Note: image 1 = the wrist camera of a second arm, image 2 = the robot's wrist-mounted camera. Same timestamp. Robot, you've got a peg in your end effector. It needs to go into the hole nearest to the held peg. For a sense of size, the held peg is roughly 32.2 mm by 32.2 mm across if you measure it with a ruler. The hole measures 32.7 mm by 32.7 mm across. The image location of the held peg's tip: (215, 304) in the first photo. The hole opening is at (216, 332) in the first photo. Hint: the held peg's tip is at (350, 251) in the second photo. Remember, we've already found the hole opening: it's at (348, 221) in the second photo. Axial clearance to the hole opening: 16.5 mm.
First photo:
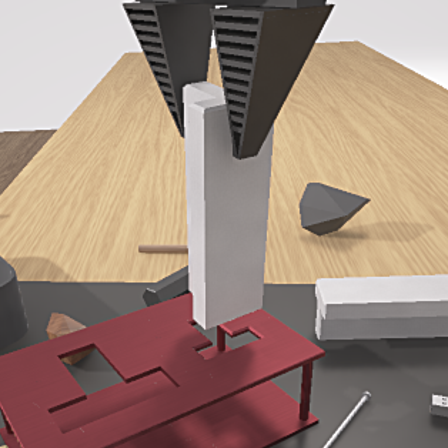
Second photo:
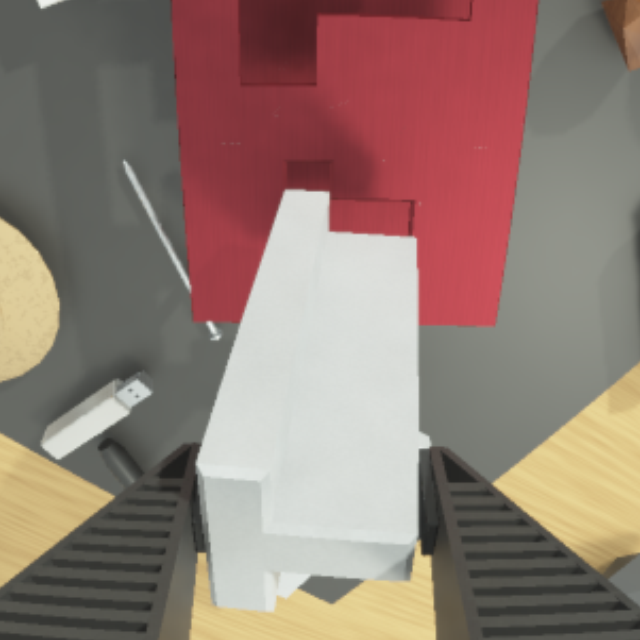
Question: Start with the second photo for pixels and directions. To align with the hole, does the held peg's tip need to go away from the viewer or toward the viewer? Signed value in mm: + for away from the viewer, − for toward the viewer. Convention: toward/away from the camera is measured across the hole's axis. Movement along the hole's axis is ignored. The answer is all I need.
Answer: 0.0
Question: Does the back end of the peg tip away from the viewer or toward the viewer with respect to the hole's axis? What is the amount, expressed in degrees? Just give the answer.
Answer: Toward, 2 degrees
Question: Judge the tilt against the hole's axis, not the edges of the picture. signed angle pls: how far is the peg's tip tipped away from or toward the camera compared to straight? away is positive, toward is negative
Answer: +2°
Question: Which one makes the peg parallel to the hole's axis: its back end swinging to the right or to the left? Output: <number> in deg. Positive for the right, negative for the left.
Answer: 5
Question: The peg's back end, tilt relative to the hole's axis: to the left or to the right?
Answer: Left
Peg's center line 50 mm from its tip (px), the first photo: (216, 210)
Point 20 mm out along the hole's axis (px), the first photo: (215, 298)
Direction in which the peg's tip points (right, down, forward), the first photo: [0.02, 0.78, 0.63]
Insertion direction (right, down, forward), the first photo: [0.05, 0.83, 0.55]
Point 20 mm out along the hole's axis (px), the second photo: (351, 258)
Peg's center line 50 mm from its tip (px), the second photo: (334, 367)
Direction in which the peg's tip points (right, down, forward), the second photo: [0.10, -0.57, 0.82]
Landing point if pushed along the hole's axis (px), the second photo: (348, 221)
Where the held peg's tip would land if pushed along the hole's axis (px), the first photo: (216, 332)
